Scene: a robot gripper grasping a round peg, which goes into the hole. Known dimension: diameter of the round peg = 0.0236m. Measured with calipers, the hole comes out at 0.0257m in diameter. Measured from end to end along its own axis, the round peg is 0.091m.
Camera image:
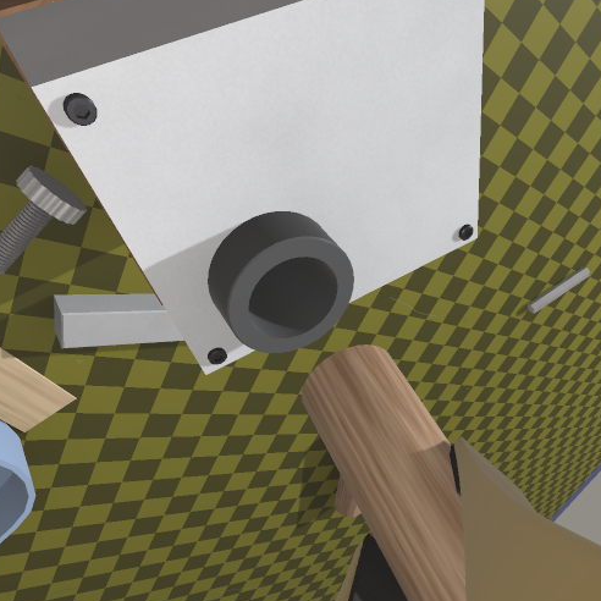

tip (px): [348, 382]
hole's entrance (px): [295, 299]
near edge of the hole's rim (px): [271, 268]
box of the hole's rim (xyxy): [248, 257, 337, 338]
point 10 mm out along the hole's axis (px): [312, 321]
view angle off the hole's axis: 44 degrees
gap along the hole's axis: 3.2 cm
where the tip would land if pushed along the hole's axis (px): [289, 305]
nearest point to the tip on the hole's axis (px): [354, 375]
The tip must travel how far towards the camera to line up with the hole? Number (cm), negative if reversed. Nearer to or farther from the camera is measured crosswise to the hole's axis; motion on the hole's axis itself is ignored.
0.1
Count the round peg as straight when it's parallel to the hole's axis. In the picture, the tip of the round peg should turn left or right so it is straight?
left
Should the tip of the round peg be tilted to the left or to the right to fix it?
The tip should be tilted to the left.
